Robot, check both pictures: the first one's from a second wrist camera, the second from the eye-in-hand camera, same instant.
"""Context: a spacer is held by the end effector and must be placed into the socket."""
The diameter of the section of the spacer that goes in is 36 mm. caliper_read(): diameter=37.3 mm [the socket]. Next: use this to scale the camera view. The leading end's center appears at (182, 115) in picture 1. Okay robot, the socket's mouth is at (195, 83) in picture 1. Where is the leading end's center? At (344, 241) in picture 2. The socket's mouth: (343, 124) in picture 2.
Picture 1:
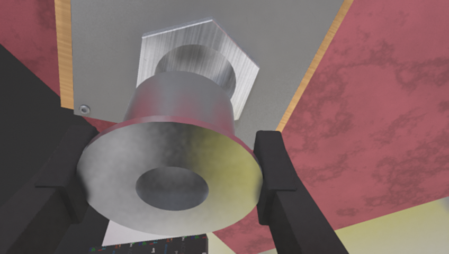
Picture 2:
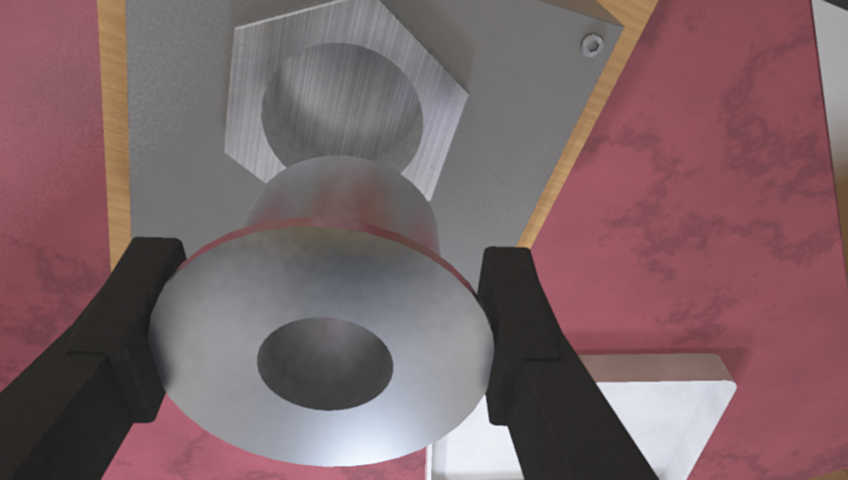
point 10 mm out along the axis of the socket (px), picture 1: (194, 95)
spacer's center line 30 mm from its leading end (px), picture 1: (173, 185)
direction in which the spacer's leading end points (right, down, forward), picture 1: [-0.03, -0.66, 0.75]
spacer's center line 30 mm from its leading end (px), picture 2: (327, 359)
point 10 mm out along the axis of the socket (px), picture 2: (339, 143)
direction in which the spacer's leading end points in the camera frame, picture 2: [-0.03, -0.57, 0.82]
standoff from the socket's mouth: 34.9 mm
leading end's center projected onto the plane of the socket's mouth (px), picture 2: (356, 153)
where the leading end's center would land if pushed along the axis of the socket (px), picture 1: (188, 68)

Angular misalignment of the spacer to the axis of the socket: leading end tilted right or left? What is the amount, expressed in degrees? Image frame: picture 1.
0°

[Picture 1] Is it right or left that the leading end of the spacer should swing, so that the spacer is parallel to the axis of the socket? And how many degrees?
0°

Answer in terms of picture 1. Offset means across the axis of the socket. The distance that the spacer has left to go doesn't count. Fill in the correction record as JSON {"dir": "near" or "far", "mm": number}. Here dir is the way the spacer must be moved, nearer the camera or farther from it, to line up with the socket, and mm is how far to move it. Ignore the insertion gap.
{"dir": "far", "mm": 7.2}

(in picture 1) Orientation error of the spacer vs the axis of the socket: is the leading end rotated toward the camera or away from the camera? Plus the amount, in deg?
toward, 2°

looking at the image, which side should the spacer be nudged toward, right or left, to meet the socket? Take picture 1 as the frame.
right

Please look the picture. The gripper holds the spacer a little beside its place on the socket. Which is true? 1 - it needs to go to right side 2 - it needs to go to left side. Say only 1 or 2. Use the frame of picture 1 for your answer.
1
